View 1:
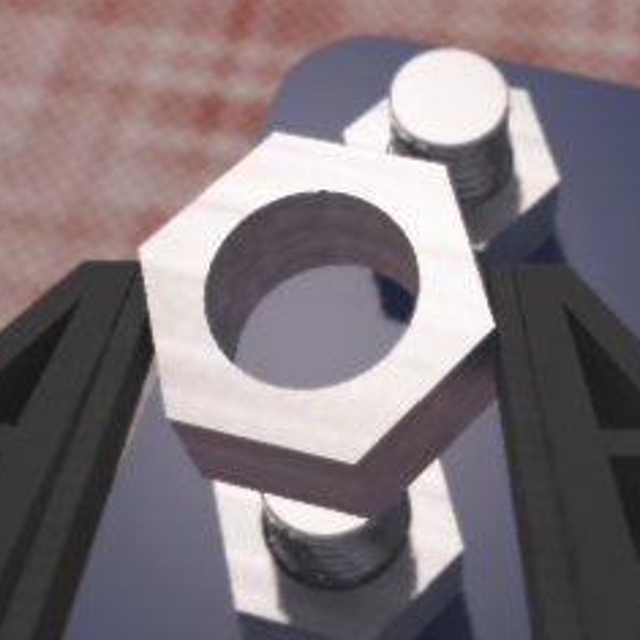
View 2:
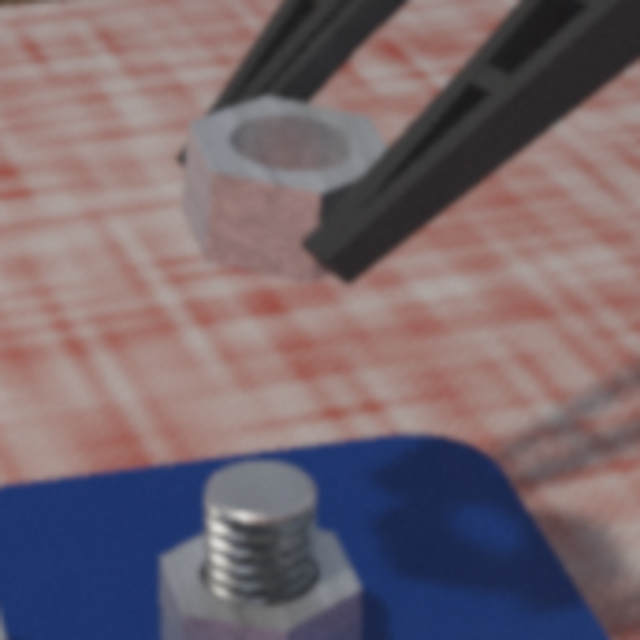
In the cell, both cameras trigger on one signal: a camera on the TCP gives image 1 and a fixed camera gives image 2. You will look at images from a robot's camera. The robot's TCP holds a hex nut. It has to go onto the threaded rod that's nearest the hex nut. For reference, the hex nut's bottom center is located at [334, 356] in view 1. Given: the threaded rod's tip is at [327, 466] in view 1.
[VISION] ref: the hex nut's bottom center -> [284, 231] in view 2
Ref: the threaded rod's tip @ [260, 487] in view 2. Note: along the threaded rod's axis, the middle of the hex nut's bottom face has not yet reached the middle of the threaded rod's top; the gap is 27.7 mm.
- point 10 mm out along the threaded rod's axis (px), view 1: [318, 413]
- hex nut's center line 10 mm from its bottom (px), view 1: [312, 287]
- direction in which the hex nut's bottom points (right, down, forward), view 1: [0.09, 0.60, 0.80]
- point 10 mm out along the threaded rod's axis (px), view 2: [261, 403]
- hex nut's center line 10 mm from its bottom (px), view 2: [292, 144]
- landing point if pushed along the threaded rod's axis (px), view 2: [281, 466]
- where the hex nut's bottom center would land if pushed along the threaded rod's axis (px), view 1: [358, 515]
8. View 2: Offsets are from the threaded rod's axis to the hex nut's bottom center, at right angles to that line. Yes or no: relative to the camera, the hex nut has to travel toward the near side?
Yes
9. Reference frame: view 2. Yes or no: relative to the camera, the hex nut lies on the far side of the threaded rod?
Yes
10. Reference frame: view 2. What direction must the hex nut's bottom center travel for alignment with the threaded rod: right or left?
left
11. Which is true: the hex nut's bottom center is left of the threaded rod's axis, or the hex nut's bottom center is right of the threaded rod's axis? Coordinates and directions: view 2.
right
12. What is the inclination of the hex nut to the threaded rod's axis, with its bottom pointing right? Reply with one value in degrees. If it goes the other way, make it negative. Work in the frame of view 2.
-4.2
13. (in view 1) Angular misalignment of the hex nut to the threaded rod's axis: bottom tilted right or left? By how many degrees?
right, 4.1 degrees
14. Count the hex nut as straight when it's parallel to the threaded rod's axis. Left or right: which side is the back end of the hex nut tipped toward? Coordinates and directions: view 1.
Left
